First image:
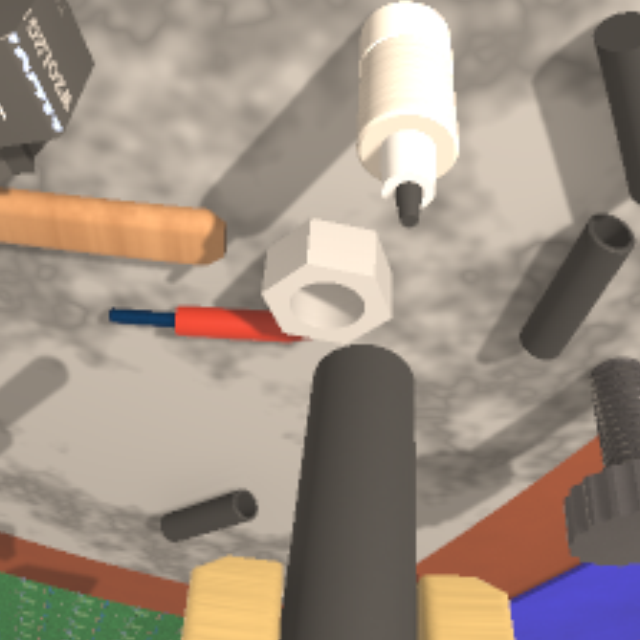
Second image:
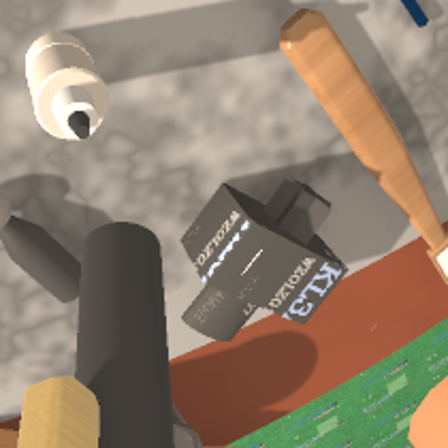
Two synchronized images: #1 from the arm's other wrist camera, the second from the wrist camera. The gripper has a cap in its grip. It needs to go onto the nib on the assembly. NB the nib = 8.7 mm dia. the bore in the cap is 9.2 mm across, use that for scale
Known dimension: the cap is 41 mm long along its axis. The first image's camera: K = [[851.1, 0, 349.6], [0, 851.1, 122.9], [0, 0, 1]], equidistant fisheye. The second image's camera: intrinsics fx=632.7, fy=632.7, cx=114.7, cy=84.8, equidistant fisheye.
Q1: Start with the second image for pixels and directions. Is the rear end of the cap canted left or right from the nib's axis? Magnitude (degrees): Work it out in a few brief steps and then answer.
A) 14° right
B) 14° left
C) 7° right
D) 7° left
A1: Leading end at (121, 248)
30 mm back along its center line: (122, 426)
If it were straight, that would be at (175, 390)
The difference has a component of 64.1 px left
At about 8.84 px/mm, that's 64.1 / 8.84 = 7.3 mm
Its rear end leans asin(7.3 / 30) = 14° that way, so its leading end points right
Final answer: B

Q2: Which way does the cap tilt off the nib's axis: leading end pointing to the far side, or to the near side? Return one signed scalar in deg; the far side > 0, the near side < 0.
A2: -8

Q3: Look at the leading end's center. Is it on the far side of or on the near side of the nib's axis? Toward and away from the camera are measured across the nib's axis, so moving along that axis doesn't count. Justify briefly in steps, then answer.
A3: The second image: leading end at (121, 248), nib at (83, 132)
The first image: leading end at (363, 381), nib at (409, 221)
Let g be the gap along the axis, d the offset away from the second image's camera, and s the offset to the right in the second image
s ≈ -0.8 mm
In the second image it looks 18.3 mm out along the axis: 0.4 g + 0.91 d + 0.01 s = 18.3
In the first image it looks 18.5 mm out along the axis: 0.72 g - 0.36 d + 0.6 s = 18.5
Solving: g = 29.9 mm, d = 7.0 mm
Final answer: Far side
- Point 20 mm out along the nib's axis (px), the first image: (410, 335)
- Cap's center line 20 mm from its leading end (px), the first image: (355, 513)
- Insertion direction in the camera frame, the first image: [0.04, -0.64, 0.77]
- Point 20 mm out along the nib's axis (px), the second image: (101, 180)
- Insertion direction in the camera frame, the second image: [-0.19, -0.31, 0.93]
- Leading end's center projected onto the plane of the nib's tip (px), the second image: (90, 164)
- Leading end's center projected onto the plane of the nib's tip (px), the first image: (369, 201)

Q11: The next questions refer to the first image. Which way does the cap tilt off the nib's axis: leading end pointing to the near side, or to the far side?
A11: Far side
